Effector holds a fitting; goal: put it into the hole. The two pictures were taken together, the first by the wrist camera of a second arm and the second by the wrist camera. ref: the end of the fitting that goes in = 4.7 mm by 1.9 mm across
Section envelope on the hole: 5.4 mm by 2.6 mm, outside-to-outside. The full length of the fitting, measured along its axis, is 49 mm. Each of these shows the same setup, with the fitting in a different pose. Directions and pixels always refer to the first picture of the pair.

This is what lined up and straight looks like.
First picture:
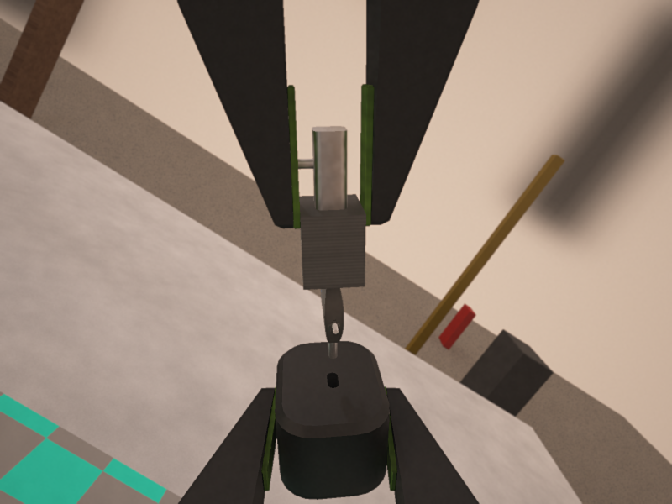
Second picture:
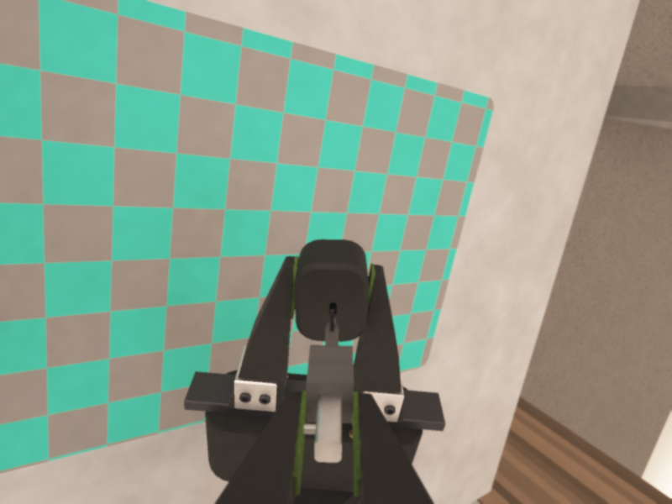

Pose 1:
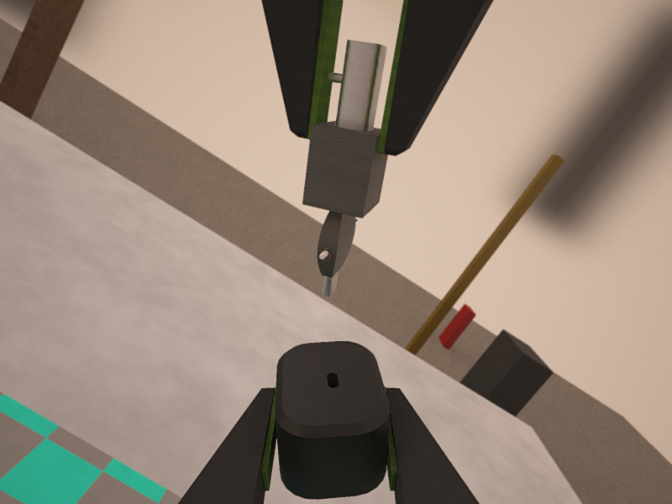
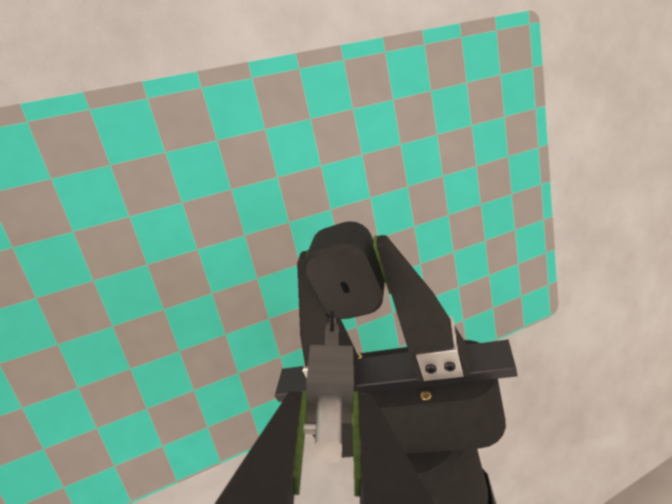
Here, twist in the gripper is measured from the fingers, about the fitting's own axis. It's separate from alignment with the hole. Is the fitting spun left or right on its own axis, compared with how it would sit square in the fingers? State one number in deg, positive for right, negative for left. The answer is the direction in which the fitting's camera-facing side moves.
0
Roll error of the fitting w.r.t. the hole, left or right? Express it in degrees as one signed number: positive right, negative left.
-24
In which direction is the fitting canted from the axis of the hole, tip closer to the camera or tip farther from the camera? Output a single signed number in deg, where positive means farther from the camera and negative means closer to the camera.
-1
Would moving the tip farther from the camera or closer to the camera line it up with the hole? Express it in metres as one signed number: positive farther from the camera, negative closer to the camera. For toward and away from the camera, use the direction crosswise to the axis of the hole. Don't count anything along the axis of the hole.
-0.0018
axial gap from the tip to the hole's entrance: 0.0223 m

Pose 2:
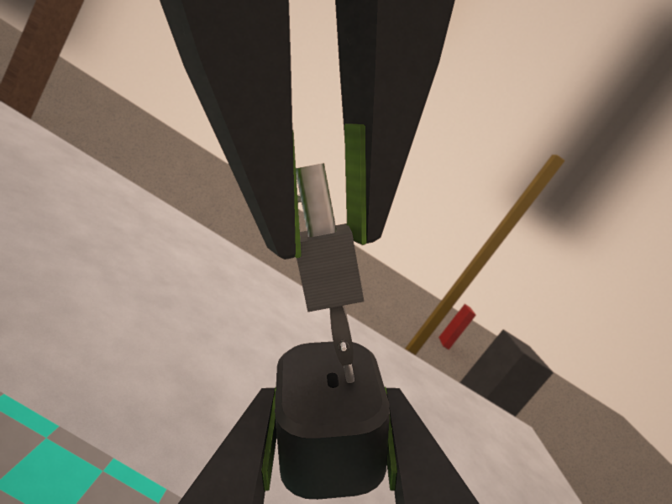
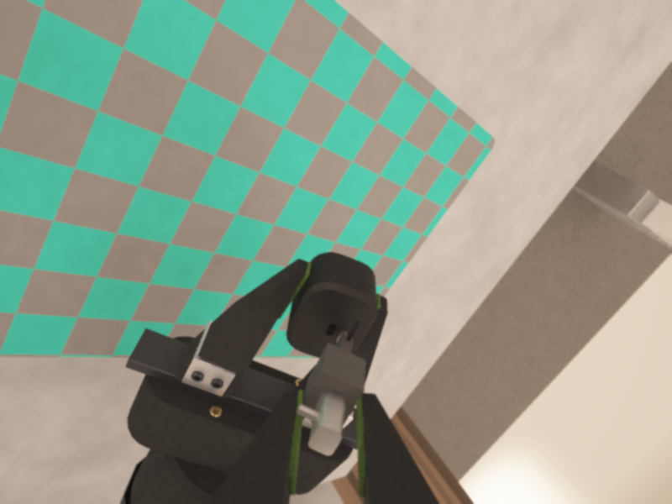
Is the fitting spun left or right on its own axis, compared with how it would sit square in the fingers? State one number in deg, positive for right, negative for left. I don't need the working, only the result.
-25
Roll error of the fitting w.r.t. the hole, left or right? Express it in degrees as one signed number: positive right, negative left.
-2
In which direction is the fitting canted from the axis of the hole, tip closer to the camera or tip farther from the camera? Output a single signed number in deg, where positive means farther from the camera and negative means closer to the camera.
-11
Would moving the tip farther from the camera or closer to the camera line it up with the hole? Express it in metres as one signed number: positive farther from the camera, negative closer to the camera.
+0.0001
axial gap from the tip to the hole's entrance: 0.0007 m

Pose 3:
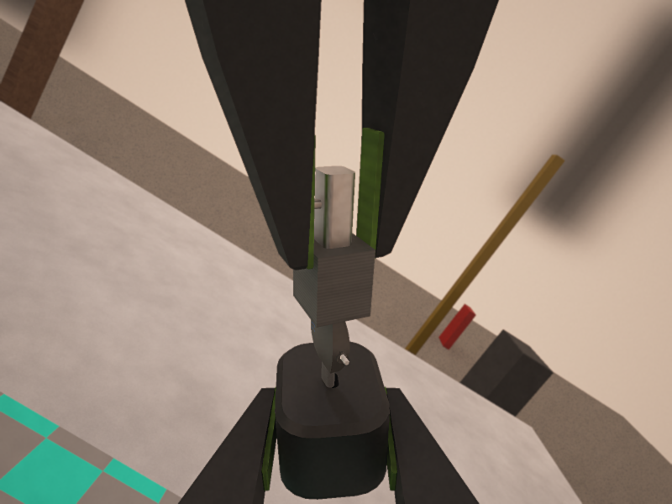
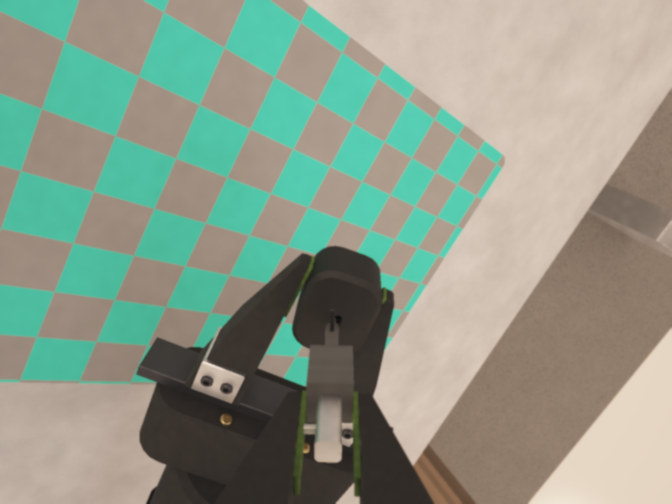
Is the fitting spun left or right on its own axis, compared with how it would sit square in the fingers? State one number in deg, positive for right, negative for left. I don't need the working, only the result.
0
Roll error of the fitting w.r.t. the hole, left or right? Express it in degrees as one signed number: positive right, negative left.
+19
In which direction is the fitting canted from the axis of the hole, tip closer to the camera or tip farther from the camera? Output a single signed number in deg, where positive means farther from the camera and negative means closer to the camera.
0
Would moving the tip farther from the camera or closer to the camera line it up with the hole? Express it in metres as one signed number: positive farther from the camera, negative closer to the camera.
+0.0007
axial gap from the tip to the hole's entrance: 0.0002 m
